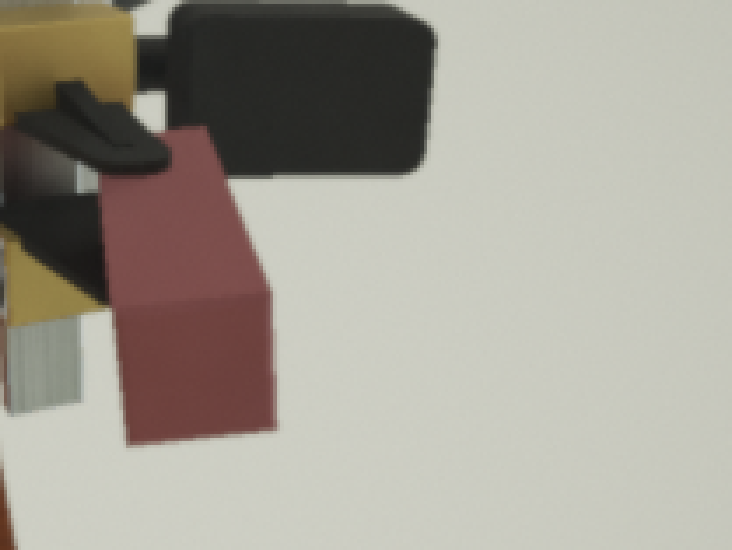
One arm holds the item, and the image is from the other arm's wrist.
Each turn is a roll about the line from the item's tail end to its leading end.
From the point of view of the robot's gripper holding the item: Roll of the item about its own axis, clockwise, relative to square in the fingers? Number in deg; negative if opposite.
5
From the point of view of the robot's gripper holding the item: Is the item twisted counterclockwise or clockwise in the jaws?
clockwise
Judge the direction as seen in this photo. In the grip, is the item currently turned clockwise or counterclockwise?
counterclockwise
